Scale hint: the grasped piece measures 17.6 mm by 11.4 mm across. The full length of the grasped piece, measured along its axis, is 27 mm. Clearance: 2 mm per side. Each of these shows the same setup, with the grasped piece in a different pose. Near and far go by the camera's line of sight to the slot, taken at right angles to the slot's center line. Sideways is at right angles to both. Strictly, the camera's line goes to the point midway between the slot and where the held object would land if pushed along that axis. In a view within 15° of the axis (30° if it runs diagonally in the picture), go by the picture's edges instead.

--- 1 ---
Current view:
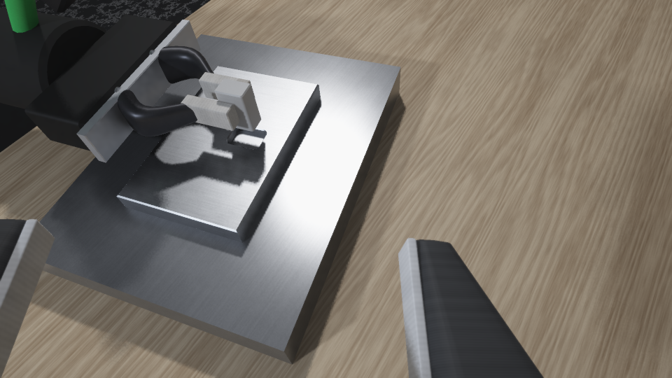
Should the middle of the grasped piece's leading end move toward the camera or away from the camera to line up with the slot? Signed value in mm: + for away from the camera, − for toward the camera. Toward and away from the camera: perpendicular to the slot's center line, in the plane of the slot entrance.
0
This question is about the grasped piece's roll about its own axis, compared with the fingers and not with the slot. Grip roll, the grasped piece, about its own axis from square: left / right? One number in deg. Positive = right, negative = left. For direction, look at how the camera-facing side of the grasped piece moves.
0.0
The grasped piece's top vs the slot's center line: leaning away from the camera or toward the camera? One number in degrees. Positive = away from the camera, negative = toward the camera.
0.0
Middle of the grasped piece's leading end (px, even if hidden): (244, 122)
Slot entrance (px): (246, 136)
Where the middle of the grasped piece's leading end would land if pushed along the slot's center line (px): (249, 135)
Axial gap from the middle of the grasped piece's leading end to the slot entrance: 11 mm

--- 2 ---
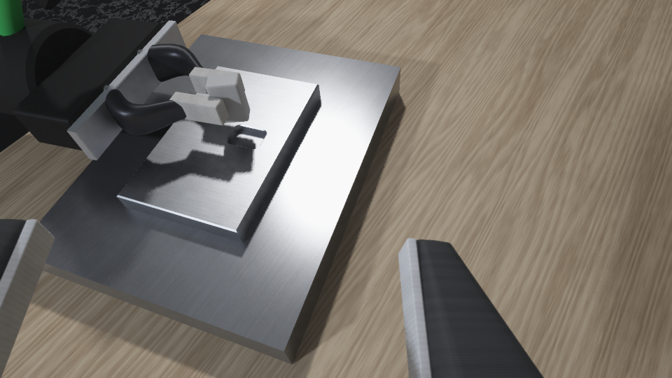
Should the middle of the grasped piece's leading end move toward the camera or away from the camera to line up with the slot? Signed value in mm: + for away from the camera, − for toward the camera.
-7
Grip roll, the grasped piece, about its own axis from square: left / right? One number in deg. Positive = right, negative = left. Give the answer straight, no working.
18.5
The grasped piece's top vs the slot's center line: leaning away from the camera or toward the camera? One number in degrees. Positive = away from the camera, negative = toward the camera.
1.8
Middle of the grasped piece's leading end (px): (235, 116)
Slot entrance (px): (246, 136)
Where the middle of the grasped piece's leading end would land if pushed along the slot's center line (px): (240, 129)
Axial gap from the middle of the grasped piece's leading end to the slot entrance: 11 mm

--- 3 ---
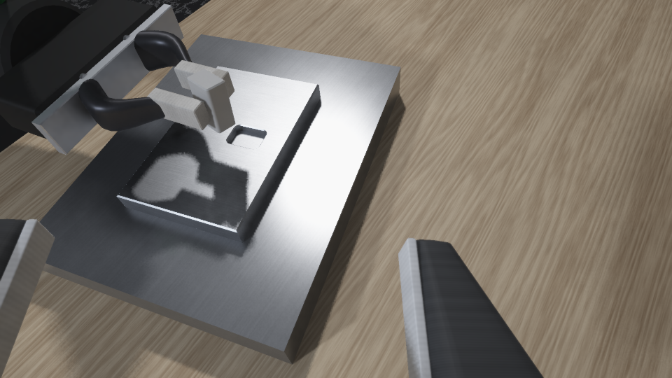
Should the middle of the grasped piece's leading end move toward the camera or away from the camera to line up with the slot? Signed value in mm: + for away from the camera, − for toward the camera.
11
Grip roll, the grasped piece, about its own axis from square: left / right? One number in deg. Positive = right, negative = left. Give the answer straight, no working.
-18.8
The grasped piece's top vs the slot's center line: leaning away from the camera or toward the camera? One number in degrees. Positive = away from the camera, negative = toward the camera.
5.6
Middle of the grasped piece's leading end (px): (218, 122)
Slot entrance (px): (246, 136)
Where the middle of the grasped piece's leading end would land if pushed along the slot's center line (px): (232, 155)
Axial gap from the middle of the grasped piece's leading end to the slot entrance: 28 mm

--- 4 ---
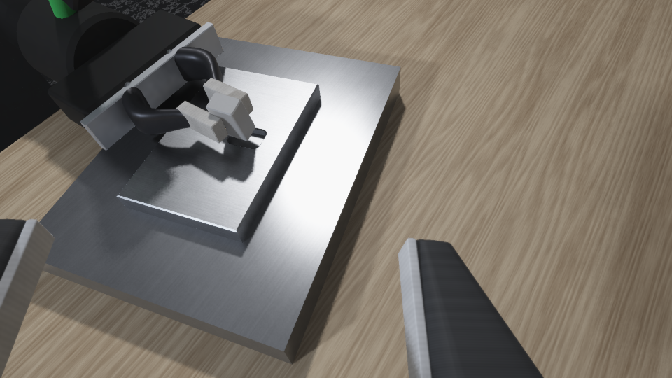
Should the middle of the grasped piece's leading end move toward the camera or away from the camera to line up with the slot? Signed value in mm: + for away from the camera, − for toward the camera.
-2
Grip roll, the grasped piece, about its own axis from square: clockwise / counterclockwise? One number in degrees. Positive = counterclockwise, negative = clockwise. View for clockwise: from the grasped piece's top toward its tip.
10.8
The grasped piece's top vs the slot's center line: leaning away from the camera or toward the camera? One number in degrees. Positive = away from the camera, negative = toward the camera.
-8.4
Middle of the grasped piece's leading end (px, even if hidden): (239, 130)
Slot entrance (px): (246, 136)
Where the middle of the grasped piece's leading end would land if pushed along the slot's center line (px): (241, 135)
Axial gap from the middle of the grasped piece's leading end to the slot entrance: 5 mm

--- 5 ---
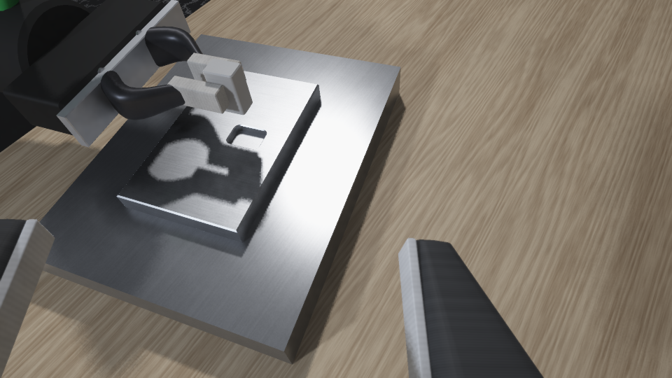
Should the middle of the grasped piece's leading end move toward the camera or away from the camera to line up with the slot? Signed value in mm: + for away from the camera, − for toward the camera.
0
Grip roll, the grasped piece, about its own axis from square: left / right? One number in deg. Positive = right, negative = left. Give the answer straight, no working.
0.0
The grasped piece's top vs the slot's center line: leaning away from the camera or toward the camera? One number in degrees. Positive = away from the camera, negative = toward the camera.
0.0
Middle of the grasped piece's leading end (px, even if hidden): (235, 106)
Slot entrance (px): (246, 136)
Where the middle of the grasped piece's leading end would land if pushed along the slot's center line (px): (246, 136)
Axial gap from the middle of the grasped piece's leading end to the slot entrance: 25 mm

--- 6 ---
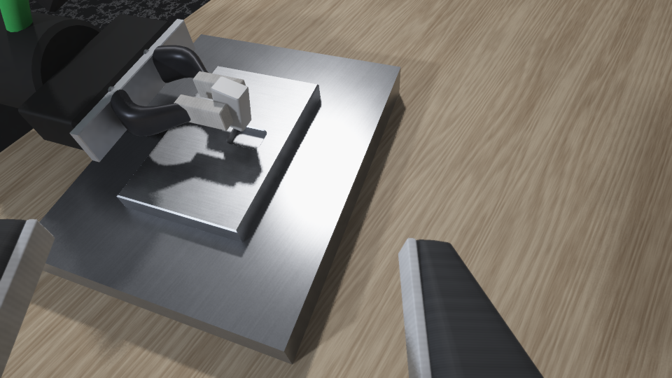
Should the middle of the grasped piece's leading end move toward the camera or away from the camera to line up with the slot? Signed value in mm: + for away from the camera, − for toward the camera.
-3
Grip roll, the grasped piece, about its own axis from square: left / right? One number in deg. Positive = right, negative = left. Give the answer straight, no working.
-3.5
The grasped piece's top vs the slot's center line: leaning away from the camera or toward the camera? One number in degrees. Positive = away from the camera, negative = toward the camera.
-8.1
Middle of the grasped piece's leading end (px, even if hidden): (234, 120)
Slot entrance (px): (246, 136)
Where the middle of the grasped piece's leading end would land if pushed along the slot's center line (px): (239, 134)
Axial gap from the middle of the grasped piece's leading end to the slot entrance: 12 mm

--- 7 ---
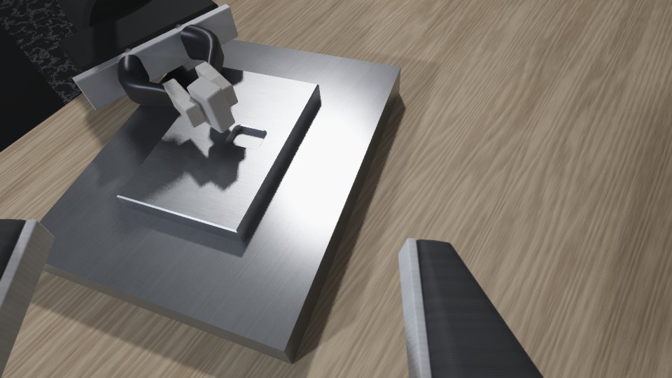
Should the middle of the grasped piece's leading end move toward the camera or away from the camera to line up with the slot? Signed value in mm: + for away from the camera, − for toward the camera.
-6
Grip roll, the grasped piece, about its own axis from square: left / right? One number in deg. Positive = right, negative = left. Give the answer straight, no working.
10.5
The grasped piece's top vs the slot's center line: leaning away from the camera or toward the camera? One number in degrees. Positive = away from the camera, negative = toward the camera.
-1.4
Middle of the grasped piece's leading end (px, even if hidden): (219, 122)
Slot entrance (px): (246, 136)
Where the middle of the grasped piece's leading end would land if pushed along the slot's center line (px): (225, 136)
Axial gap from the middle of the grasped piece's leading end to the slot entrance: 13 mm

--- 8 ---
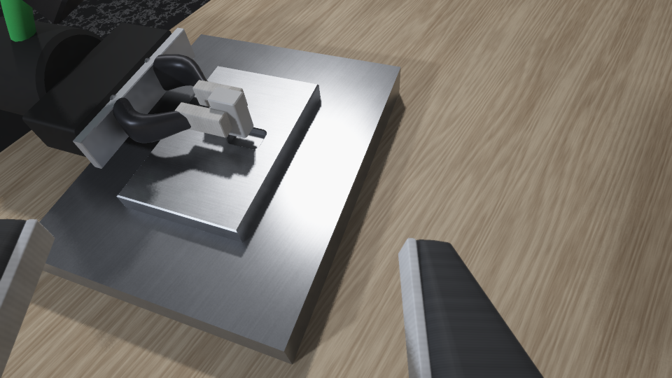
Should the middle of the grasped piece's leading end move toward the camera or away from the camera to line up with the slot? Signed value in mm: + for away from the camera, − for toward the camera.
-3
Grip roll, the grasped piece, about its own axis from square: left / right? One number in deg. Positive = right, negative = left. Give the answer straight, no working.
0.0
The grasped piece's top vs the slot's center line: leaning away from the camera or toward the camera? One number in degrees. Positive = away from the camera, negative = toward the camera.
0.0
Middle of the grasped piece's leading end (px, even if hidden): (237, 129)
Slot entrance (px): (246, 136)
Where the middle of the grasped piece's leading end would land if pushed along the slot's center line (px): (239, 135)
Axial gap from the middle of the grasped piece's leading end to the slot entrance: 5 mm
